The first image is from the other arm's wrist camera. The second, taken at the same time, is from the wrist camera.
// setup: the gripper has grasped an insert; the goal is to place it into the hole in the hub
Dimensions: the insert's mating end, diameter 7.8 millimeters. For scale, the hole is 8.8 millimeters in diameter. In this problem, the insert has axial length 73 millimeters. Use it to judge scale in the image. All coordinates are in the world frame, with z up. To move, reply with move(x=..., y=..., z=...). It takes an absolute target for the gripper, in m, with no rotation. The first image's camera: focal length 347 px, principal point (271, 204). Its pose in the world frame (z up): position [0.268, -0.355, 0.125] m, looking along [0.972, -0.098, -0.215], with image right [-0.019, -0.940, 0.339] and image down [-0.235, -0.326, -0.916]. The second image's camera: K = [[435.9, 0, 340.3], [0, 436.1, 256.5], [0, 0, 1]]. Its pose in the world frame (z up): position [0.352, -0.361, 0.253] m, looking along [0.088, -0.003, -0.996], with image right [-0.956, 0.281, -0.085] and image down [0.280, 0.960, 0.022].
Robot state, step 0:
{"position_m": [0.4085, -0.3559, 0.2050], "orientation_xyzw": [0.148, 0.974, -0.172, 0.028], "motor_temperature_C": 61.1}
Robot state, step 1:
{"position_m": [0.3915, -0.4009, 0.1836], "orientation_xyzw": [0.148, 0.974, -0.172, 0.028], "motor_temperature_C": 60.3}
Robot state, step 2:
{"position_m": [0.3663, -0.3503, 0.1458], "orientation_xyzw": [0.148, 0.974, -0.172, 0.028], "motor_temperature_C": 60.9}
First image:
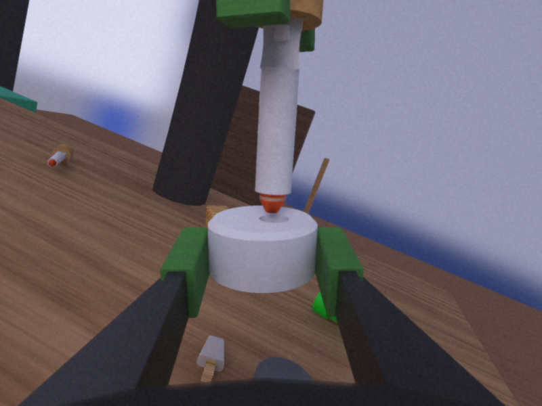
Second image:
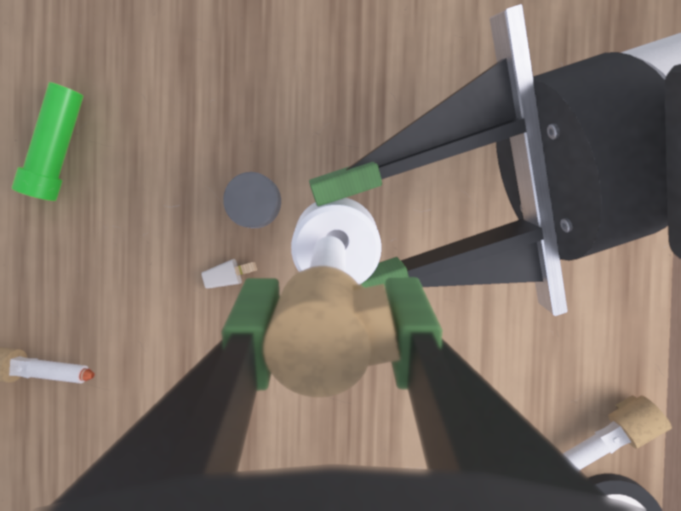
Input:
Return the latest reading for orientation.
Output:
[0.148, 0.974, -0.172, 0.028]
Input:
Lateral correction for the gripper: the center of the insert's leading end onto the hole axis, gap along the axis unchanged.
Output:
move(x=0.3636, y=-0.3509, z=0.1460)
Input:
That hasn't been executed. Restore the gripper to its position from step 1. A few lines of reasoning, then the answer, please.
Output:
Now at [0.3663, -0.3503, 0.1458]
Move by [0.0252, -0.0506, 0.0378]
x: 0.3663 + 0.0252 = 0.3915
y: -0.3503 - 0.0506 = -0.4009
z: 0.1458 + 0.0378 = 0.1836
=> move(x=0.3915, y=-0.4009, z=0.1836)
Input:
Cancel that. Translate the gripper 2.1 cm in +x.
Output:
move(x=0.3873, y=-0.3503, z=0.1458)
